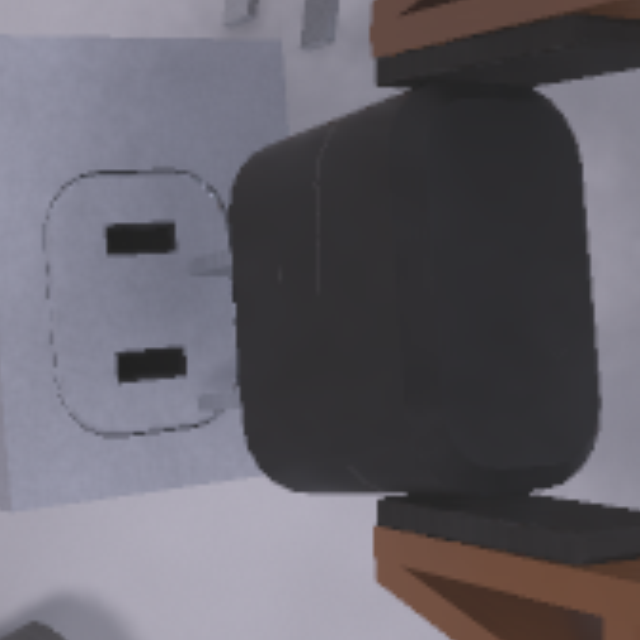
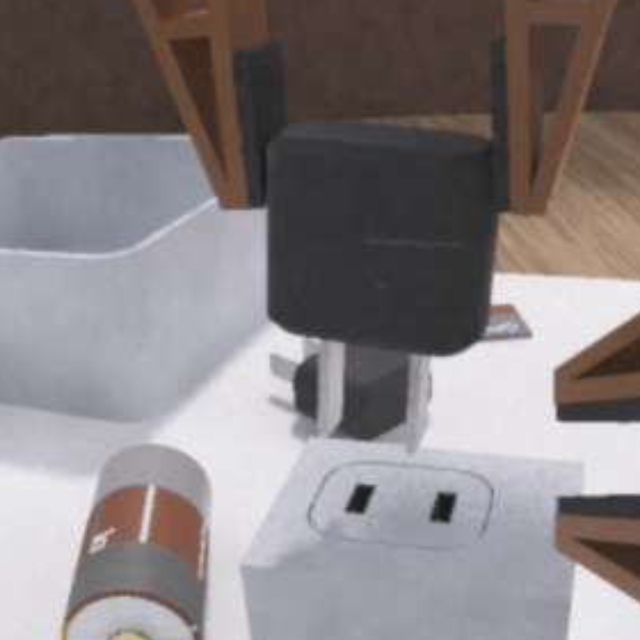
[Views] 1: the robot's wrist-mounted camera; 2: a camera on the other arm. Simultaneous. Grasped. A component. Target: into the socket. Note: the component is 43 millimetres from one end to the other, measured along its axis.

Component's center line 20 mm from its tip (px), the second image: (378,305)
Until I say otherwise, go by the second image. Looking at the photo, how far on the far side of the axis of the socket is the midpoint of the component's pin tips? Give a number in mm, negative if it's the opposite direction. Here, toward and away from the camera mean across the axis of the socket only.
-0.4
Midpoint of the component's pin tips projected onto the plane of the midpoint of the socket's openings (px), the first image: (160,338)
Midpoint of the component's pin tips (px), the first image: (221,334)
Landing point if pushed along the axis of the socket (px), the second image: (374,505)
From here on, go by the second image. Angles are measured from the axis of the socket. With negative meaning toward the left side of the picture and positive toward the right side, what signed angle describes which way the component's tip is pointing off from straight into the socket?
-4°
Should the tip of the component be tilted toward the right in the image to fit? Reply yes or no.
yes
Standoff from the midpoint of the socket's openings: 11.8 mm
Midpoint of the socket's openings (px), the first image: (146,301)
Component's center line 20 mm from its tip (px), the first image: (334,314)
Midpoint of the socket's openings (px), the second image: (401,502)
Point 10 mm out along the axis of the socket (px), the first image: (196,296)
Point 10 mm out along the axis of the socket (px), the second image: (400,445)
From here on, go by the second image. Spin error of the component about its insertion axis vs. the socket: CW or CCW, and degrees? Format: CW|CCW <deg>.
CW 3
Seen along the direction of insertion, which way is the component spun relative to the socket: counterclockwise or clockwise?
It's spun clockwise.
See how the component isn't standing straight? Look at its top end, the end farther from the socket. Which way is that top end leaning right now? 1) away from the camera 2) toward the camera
1
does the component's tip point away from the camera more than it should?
no
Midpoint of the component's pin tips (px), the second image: (372,436)
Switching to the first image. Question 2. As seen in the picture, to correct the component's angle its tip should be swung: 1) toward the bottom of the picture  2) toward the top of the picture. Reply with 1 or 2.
2
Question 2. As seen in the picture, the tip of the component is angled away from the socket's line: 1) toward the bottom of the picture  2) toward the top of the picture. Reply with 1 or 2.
1
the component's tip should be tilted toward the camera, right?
yes
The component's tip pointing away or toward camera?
away
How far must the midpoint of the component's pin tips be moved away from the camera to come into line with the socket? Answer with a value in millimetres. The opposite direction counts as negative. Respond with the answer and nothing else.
-1.3
